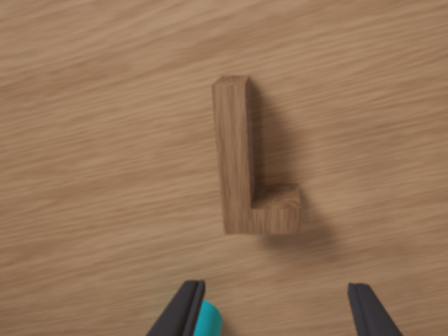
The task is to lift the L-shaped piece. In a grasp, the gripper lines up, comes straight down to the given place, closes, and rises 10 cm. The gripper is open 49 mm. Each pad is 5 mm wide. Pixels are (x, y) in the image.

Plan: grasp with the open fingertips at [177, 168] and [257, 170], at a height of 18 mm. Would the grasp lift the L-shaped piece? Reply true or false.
true
